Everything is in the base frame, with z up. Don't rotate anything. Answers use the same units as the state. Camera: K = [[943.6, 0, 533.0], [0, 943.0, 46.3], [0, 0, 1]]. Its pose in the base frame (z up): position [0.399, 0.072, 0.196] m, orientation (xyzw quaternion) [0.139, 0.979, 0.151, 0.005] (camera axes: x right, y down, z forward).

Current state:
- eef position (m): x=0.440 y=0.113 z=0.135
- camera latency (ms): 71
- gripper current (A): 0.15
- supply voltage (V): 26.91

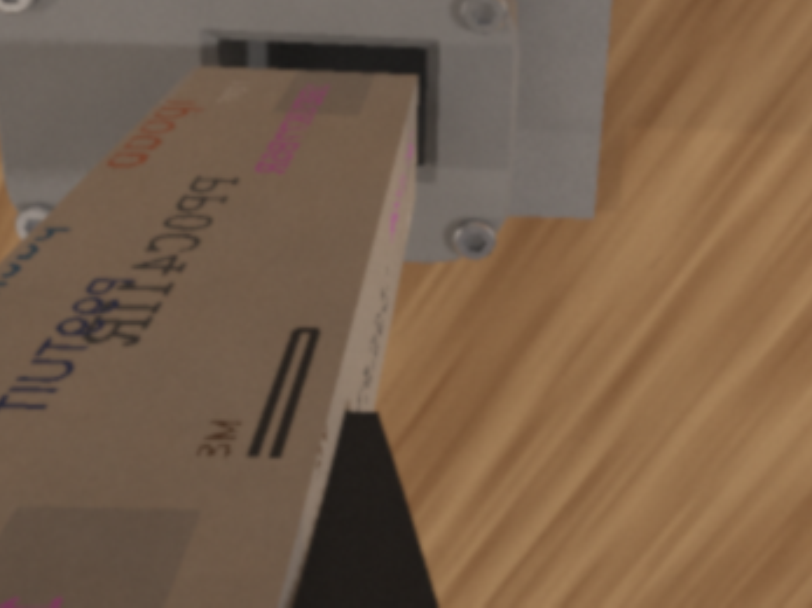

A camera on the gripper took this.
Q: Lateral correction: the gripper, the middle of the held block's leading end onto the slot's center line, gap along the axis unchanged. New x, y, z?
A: x=0.440 y=0.113 z=0.135
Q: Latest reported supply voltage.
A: 26.91 V
